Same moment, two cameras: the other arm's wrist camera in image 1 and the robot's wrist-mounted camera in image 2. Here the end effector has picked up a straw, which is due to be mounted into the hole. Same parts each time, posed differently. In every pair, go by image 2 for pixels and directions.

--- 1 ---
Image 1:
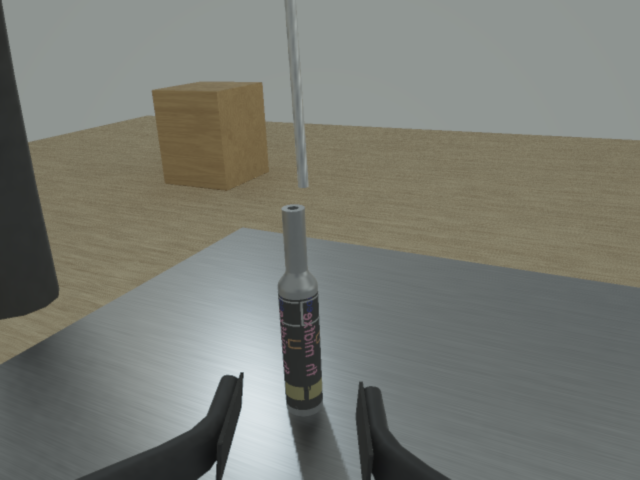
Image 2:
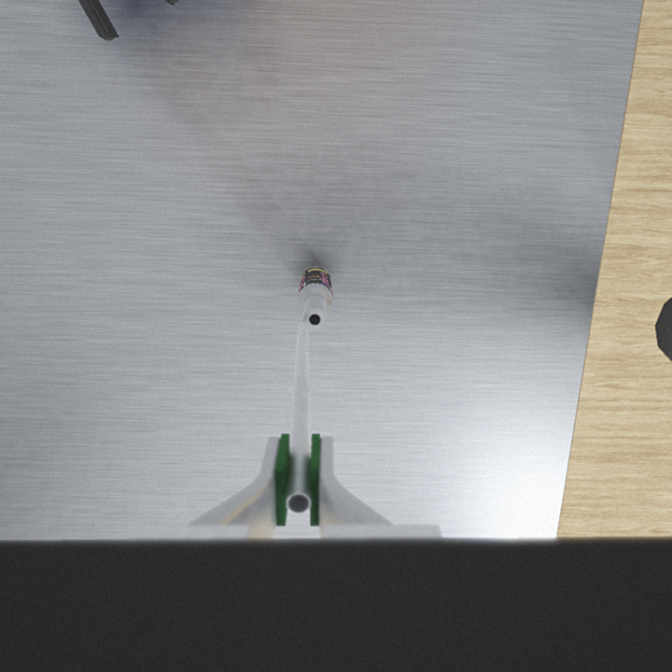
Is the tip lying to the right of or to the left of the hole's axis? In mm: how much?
5 mm left
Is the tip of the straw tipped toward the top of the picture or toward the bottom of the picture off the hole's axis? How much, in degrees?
0.0°
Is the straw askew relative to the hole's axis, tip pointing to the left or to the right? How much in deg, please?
1.3° left
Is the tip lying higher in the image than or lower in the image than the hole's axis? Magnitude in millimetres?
1 mm lower
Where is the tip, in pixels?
(302,328)
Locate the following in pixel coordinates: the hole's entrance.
(314,319)
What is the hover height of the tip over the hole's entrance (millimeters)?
10

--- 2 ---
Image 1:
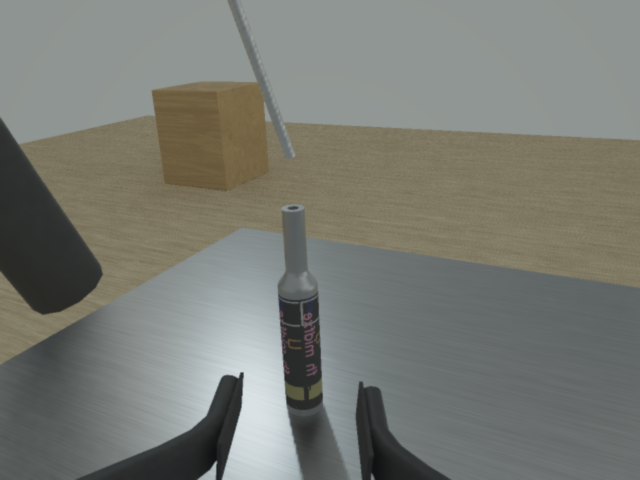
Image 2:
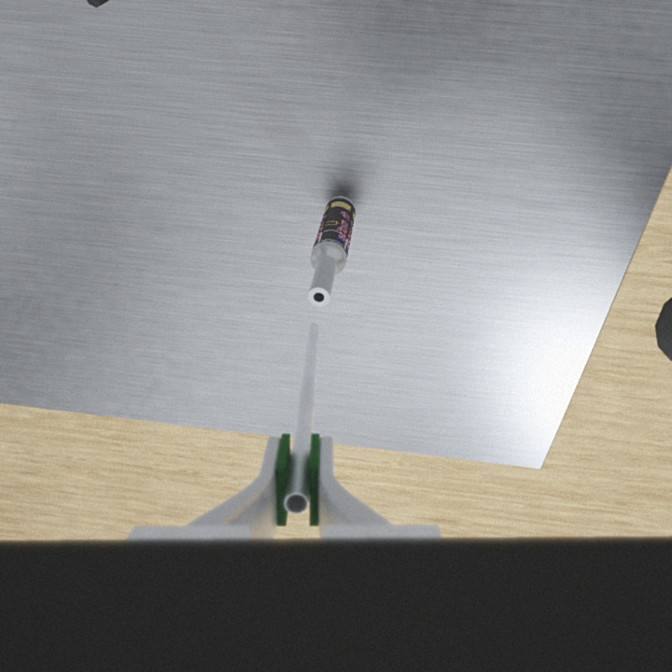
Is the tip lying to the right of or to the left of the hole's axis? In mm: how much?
1 mm right
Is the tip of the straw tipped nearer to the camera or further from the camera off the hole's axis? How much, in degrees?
21.0° further
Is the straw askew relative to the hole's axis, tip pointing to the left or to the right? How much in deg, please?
2.0° left
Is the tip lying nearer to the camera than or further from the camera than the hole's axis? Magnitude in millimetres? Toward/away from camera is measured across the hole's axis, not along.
1 mm further
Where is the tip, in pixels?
(313,328)
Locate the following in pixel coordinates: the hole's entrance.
(318,297)
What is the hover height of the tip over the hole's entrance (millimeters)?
24

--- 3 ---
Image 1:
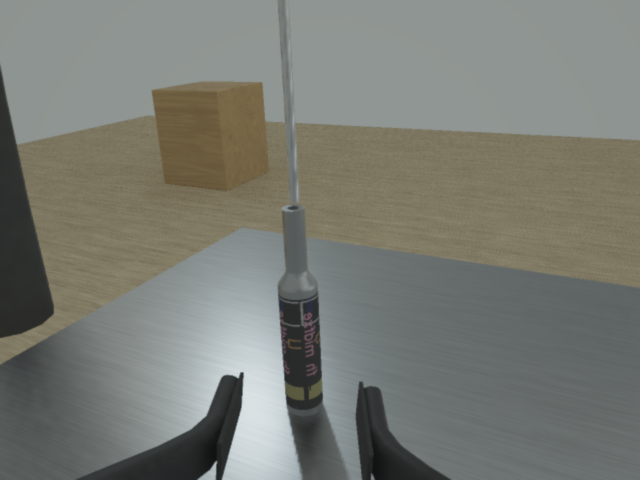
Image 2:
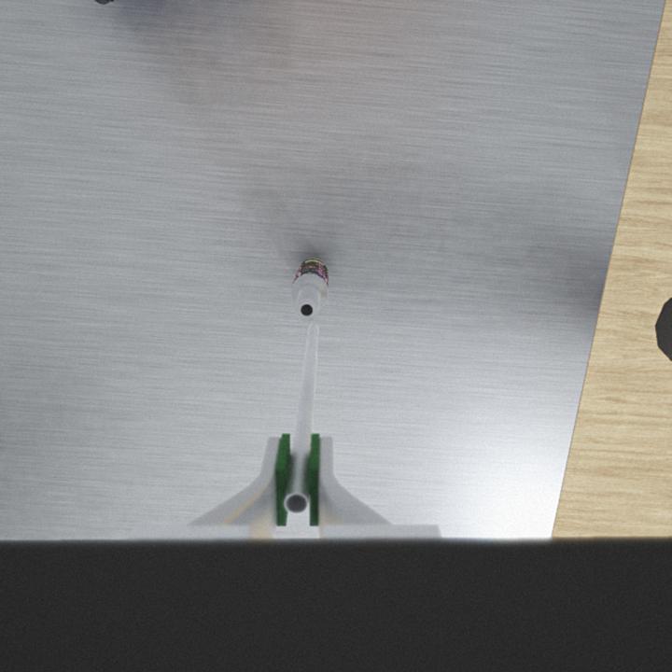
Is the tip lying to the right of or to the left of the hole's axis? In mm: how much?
3 mm right
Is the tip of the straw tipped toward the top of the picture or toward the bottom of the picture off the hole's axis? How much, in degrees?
0.0°
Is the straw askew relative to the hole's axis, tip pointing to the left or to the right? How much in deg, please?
0.0°
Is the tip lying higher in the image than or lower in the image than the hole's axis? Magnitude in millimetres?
8 mm lower
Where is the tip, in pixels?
(313,328)
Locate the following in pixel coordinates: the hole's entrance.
(306,310)
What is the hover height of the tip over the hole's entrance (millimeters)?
0
